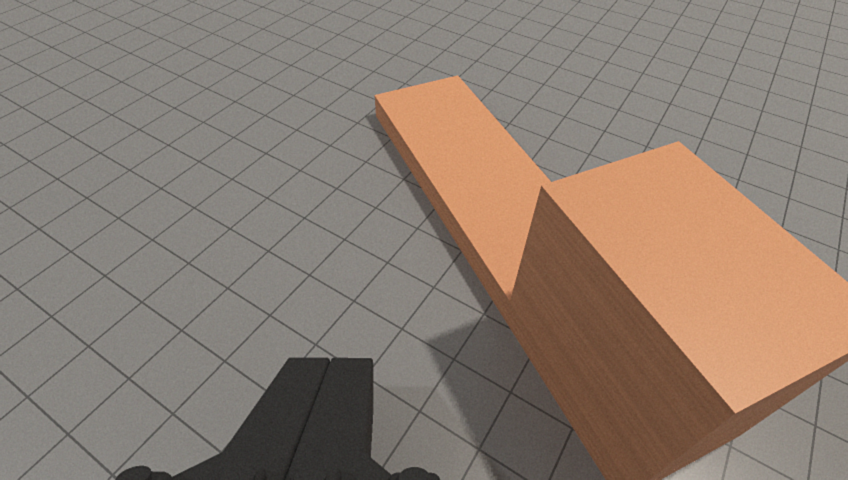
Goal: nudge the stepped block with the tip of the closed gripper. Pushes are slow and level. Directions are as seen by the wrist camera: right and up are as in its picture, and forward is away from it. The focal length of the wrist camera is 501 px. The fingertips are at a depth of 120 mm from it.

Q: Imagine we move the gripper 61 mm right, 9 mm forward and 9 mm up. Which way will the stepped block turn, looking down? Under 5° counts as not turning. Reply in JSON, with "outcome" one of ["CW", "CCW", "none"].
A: {"outcome": "CCW"}
